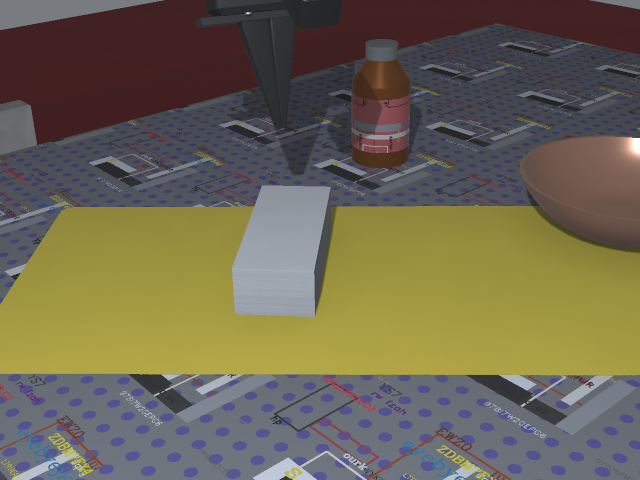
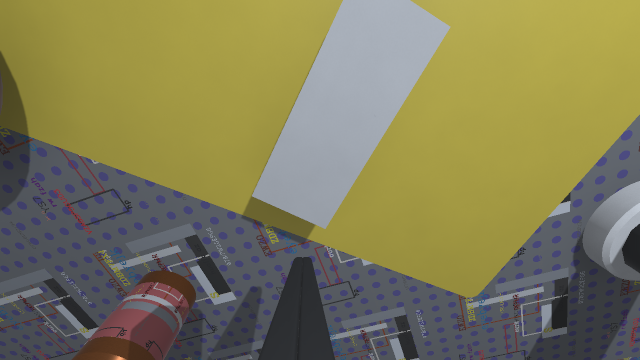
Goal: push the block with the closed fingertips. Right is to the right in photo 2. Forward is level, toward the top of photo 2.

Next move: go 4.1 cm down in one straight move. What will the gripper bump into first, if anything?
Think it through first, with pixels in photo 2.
Path of the gripper's tip: (303, 259) to (307, 216)
Height above the table: 8.9 cm to 4.8 cm
Nothing is in the way.
Answer: Nothing
